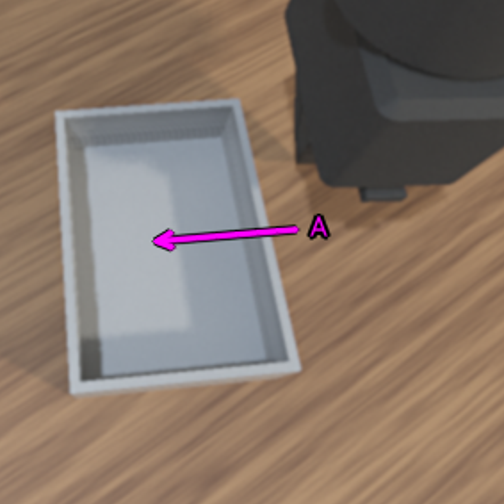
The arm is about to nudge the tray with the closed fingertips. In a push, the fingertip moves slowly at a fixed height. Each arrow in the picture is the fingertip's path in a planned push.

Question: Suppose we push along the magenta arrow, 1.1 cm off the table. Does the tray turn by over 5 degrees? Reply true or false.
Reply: false
